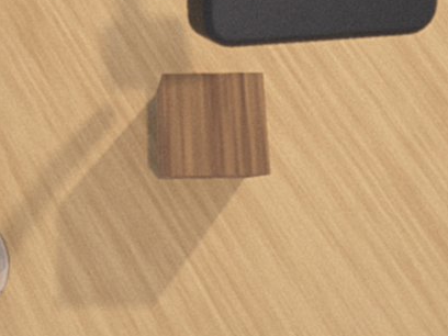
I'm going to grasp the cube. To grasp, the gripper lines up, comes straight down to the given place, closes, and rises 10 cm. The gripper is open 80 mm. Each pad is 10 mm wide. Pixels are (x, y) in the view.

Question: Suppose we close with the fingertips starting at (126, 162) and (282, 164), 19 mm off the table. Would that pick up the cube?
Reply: Yes
